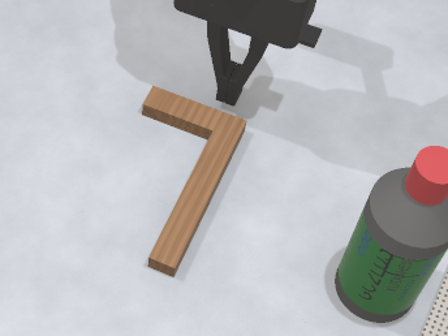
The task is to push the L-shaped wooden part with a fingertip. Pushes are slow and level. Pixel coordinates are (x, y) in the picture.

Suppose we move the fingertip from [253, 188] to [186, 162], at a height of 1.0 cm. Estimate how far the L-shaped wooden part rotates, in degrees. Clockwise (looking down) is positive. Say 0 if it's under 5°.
0
